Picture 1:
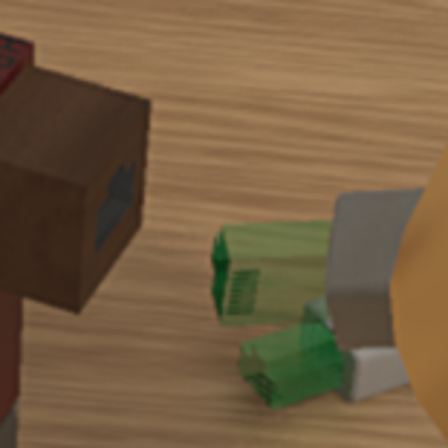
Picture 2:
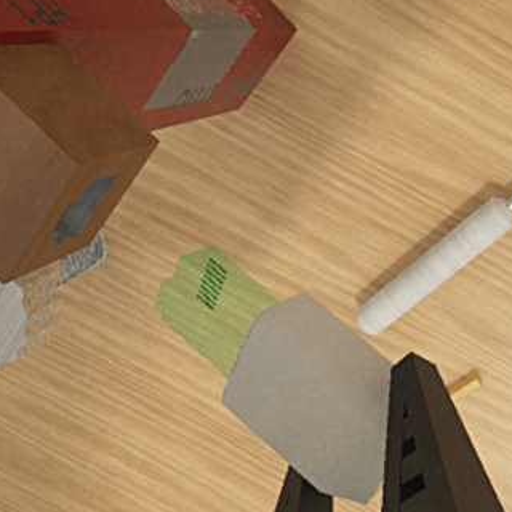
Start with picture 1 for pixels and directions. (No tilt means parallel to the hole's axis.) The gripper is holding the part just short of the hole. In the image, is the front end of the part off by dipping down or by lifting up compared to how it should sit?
down
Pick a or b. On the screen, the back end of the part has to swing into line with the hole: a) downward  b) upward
a
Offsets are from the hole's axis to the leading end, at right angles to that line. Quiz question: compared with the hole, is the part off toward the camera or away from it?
Away from it
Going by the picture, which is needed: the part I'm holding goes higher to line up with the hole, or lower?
higher
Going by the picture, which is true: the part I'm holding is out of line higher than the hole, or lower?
lower
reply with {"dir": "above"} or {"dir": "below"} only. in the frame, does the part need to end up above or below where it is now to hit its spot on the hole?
{"dir": "above"}
